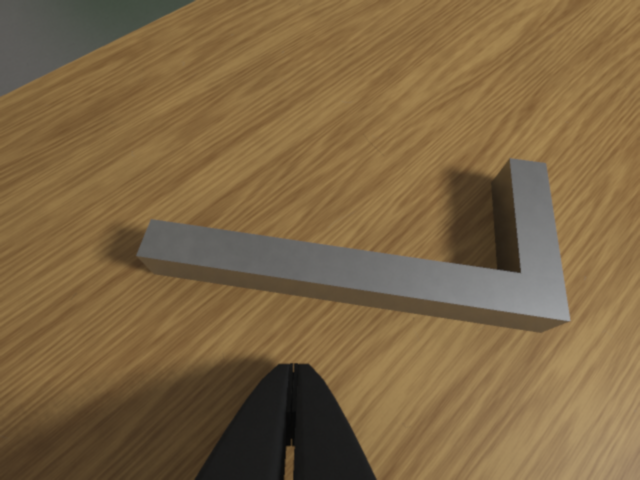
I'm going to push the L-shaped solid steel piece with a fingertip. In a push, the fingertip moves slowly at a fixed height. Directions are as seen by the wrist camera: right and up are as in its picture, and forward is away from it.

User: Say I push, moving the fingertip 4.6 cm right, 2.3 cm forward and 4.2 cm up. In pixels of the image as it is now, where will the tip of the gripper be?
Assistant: [405, 262]

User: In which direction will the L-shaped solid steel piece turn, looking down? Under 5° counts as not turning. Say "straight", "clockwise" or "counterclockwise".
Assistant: straight
